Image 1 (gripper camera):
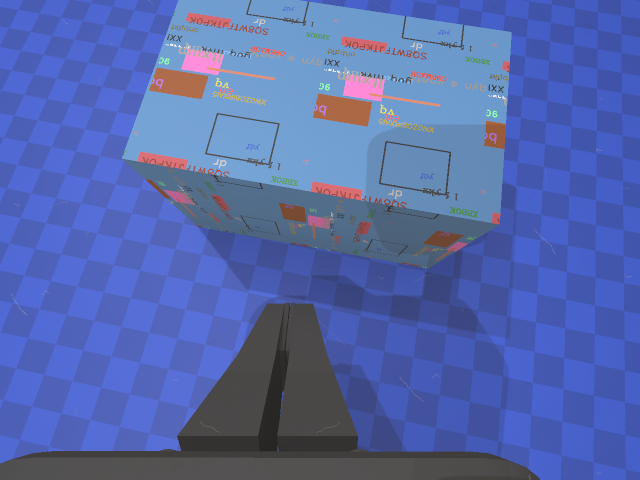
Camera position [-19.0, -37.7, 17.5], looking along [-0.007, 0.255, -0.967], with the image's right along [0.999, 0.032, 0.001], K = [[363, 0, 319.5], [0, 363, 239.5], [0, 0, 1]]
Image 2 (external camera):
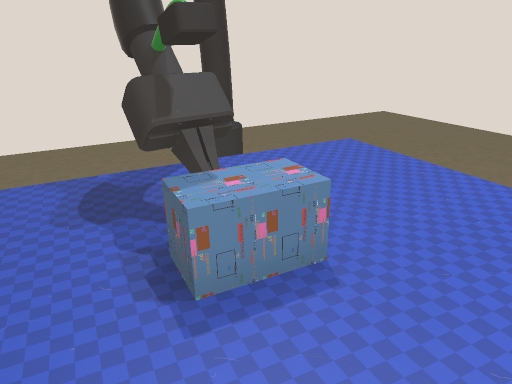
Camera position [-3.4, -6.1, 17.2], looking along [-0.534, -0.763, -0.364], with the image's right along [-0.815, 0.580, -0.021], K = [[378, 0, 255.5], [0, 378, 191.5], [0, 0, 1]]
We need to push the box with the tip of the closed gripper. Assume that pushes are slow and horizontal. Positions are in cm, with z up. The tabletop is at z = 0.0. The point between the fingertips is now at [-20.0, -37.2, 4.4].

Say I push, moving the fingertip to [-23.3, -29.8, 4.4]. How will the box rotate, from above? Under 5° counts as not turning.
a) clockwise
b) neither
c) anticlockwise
a

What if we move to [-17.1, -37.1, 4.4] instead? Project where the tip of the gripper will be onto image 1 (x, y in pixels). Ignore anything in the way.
[372, 320]

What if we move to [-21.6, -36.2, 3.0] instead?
[255, 294]

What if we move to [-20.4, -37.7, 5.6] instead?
[273, 335]
